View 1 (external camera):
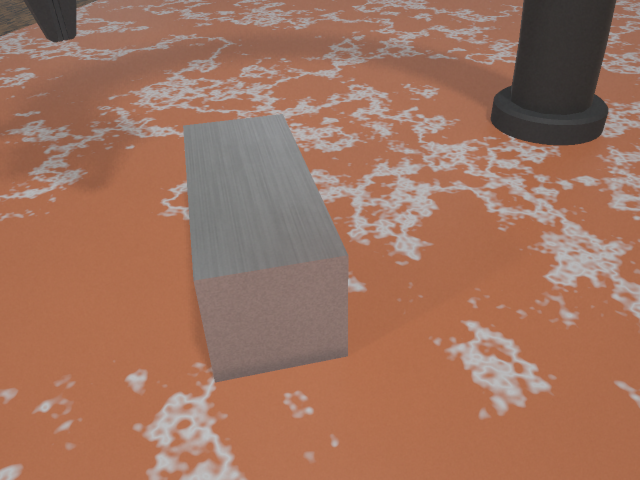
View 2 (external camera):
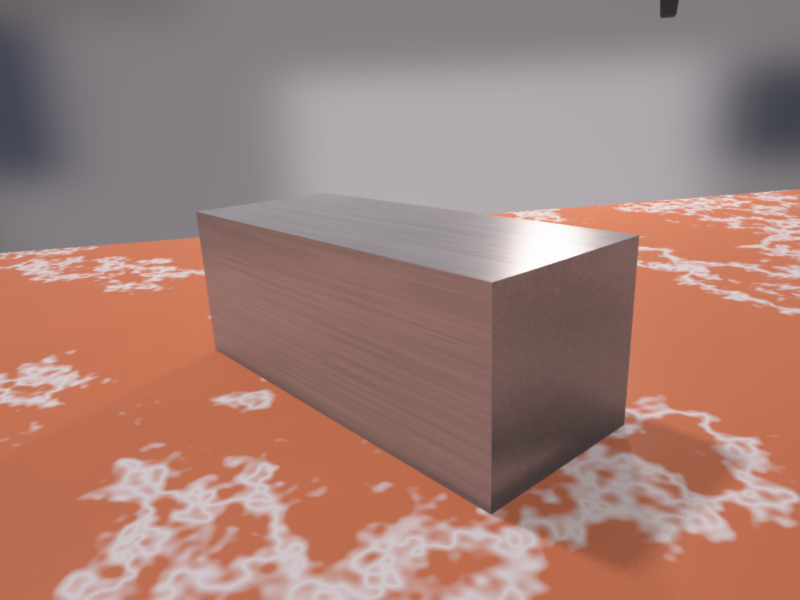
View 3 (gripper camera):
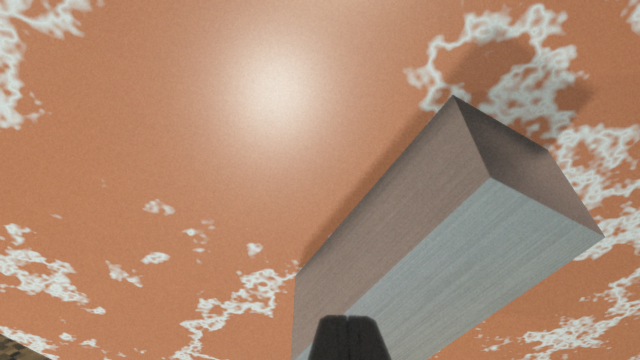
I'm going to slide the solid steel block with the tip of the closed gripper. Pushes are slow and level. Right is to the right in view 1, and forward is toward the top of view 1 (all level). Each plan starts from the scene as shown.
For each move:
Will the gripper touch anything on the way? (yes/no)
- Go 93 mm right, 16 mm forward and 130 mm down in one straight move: yes
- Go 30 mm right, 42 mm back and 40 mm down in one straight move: no
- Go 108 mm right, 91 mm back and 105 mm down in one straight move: yes
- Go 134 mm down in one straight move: yes
